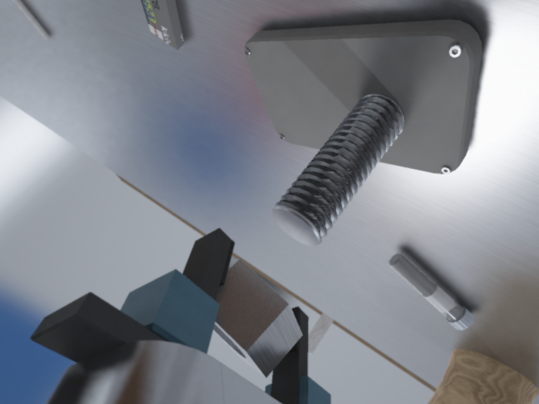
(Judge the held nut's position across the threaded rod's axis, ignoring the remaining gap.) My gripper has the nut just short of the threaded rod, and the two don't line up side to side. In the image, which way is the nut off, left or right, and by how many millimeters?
Right, 4.7 mm
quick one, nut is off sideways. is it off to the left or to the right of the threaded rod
to the right
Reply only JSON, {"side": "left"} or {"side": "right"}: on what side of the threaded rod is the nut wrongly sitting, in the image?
{"side": "right"}
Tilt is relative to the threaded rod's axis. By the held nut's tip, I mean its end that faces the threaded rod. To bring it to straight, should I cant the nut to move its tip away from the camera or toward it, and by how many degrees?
Tip toward the camera, 5°
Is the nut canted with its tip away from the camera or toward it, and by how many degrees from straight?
Tip away from the camera, 5°
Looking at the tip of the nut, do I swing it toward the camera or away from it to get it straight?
Toward
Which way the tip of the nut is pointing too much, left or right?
It points too much to the right.
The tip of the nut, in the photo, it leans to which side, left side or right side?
right
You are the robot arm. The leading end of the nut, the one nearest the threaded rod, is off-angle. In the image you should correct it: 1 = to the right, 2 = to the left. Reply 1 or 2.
2
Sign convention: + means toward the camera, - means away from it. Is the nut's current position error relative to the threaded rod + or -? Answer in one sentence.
The error is -.
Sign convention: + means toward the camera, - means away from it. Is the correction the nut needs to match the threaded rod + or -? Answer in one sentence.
The correction is +.
